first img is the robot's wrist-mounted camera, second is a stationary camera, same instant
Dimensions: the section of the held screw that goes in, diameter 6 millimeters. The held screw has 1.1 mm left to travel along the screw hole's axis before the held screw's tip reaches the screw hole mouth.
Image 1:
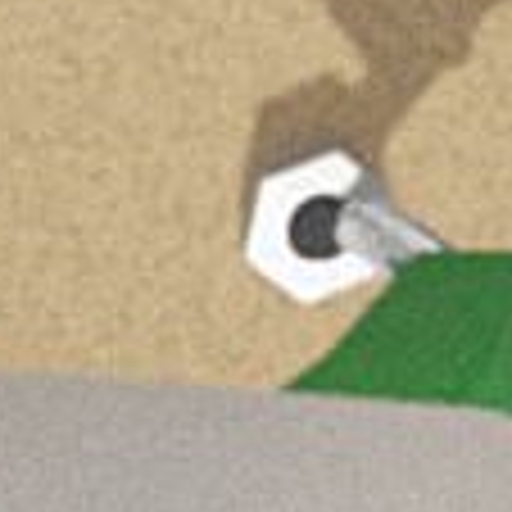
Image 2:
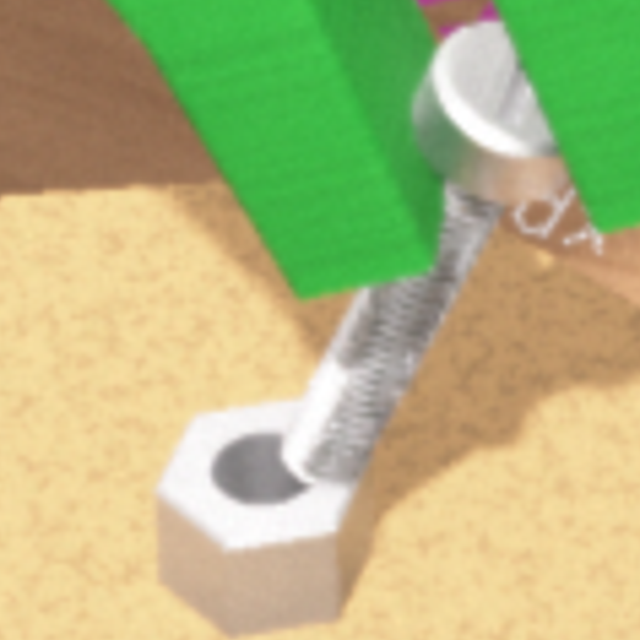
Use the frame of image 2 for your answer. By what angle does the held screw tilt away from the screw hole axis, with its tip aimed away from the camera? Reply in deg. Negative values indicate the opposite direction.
7

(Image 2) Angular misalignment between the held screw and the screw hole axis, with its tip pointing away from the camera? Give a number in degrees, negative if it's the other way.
7

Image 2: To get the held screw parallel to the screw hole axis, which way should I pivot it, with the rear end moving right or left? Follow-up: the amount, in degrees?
Left, 20°

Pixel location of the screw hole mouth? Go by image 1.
(321, 228)

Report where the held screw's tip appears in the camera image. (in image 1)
(364, 223)

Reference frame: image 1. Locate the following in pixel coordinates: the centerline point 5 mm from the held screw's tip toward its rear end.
(390, 242)

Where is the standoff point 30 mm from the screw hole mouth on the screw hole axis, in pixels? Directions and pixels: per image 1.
(365, 358)

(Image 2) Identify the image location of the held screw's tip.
(320, 456)

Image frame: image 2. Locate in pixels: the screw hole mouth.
(263, 469)

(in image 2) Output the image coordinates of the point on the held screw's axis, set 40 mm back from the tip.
(520, 84)

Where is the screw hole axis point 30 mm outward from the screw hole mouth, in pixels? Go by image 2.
(251, 144)

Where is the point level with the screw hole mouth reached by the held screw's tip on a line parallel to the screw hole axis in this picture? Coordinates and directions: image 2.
(321, 467)

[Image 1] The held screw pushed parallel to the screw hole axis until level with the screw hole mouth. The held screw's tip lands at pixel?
(362, 219)

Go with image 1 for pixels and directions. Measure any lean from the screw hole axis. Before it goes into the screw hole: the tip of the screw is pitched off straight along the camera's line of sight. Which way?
Toward the lens
